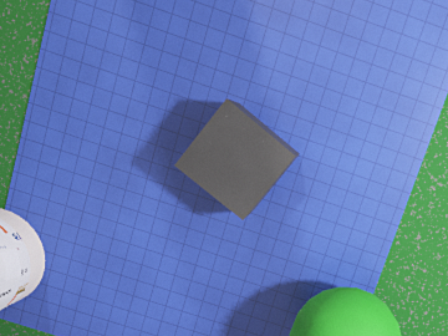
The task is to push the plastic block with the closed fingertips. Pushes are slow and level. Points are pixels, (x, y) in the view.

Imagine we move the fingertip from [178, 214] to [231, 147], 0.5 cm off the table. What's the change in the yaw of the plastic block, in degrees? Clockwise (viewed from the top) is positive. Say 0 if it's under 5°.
33
